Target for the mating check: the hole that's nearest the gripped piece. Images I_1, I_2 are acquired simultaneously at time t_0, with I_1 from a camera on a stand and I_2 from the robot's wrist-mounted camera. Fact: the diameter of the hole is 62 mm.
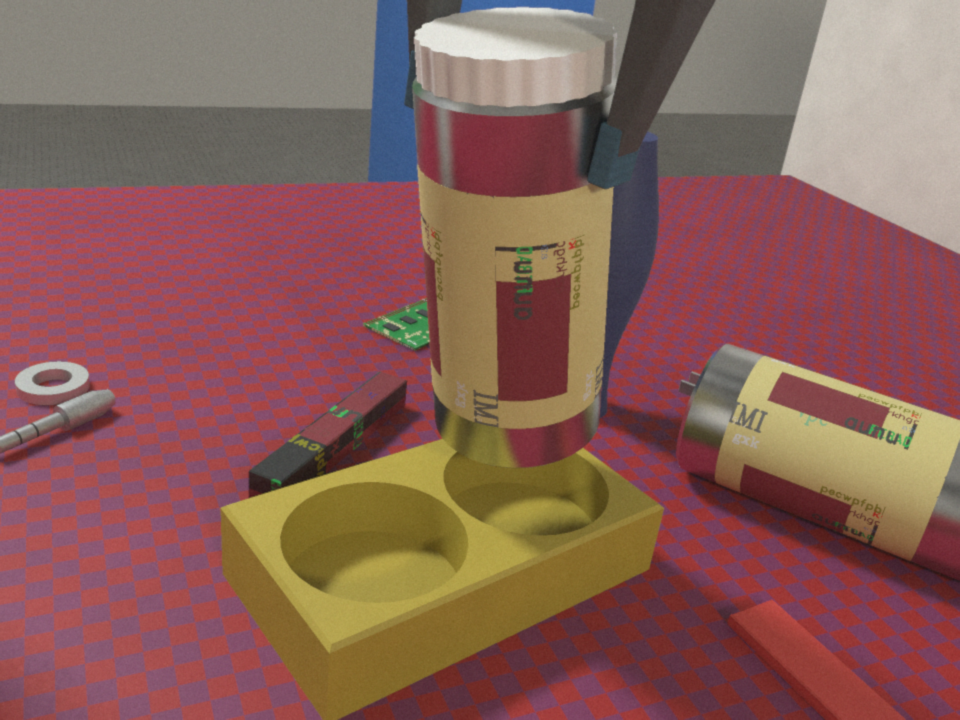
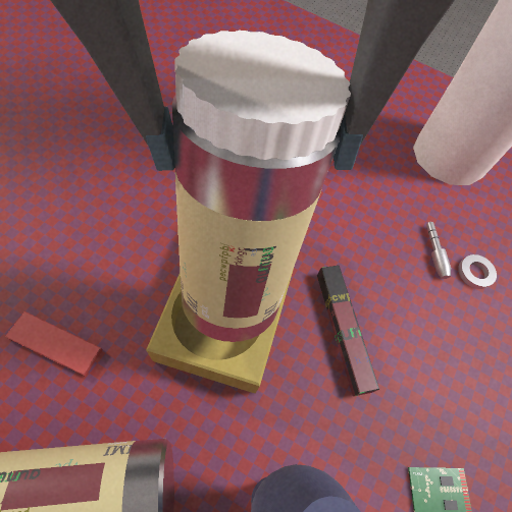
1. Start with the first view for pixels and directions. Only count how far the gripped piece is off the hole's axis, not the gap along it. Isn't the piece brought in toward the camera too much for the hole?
No
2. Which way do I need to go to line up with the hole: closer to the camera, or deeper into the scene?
Closer to the camera.
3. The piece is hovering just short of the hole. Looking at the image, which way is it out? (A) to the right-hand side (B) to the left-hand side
B
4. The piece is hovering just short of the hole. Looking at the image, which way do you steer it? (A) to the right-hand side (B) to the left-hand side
A
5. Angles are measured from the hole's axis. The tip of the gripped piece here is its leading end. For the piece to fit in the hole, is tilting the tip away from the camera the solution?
No
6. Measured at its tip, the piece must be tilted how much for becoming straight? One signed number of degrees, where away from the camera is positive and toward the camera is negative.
-7.1°
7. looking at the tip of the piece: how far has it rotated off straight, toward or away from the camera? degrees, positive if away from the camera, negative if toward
+7.1°
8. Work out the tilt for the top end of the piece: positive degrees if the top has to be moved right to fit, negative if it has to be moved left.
+6.8°
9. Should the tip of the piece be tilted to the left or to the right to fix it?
The tip should be tilted to the left.
